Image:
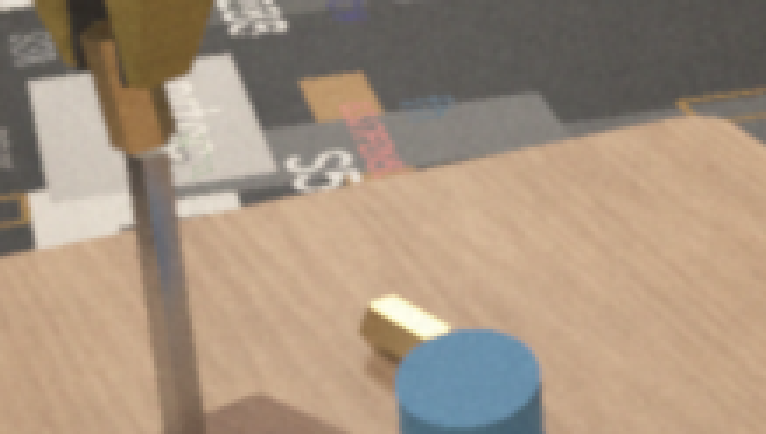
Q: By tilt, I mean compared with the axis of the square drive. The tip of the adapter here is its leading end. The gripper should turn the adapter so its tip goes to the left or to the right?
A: So the tip goes to the left.
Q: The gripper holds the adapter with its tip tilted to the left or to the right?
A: The tip is tilted to the right.
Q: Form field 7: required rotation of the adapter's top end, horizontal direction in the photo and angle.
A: Right, 7°
